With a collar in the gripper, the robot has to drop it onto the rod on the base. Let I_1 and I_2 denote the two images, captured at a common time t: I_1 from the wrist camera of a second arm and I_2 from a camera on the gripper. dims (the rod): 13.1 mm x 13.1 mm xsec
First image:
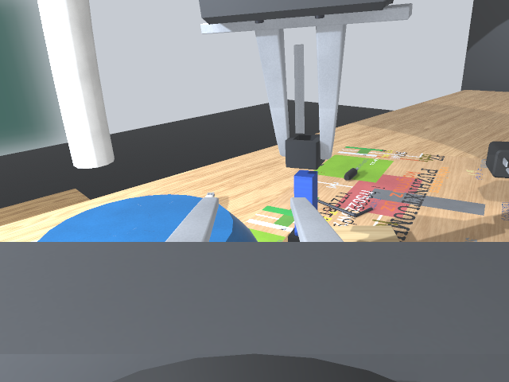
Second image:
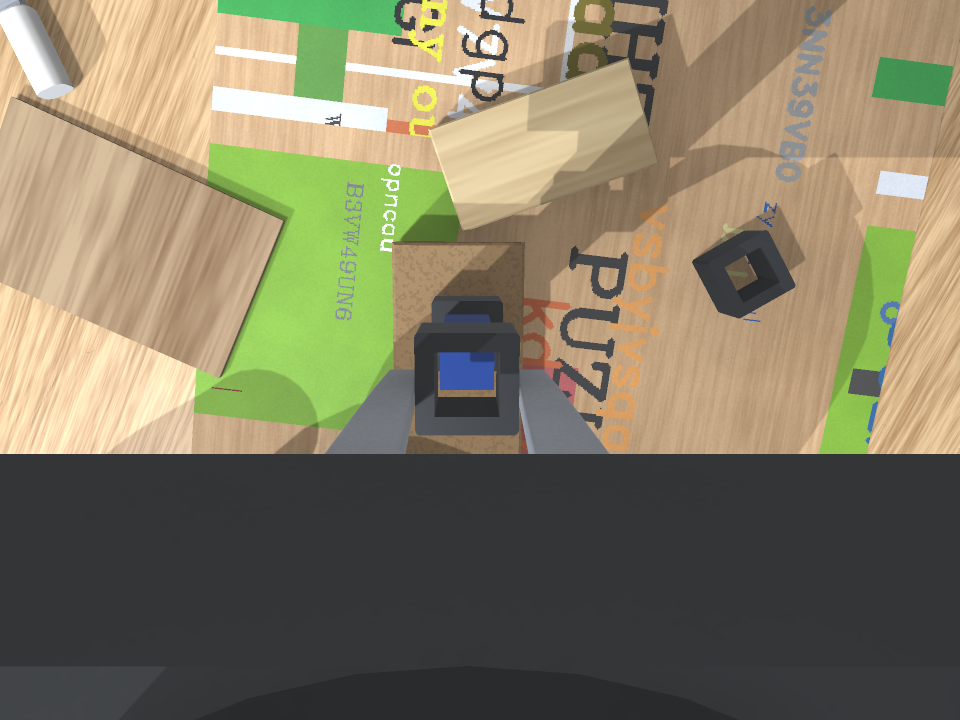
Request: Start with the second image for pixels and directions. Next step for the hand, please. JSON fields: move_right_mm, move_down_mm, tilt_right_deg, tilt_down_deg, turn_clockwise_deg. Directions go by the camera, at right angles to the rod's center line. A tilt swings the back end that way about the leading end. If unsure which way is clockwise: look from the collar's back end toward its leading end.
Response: {"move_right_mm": 0.0, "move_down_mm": 0.0, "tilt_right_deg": 0, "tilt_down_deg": 0, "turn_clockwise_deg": 0}
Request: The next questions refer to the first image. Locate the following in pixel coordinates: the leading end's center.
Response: [305, 163]
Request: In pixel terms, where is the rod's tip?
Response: [305, 173]
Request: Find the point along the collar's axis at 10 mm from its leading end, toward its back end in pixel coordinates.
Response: [305, 149]
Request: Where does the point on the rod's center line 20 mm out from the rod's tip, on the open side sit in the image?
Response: [305, 145]
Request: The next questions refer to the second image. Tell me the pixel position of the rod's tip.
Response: [467, 363]
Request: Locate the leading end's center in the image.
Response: [467, 368]
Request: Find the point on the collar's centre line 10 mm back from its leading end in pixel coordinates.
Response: [467, 377]
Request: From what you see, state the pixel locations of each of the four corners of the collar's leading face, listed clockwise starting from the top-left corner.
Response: [419, 322], [514, 322], [513, 414], [420, 414]
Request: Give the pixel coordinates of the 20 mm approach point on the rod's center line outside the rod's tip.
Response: [467, 379]
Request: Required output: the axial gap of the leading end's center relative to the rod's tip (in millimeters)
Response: 7.0
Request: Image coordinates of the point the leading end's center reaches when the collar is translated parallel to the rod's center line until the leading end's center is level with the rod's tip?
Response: [467, 363]
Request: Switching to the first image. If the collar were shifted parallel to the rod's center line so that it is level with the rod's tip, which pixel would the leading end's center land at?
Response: [305, 173]
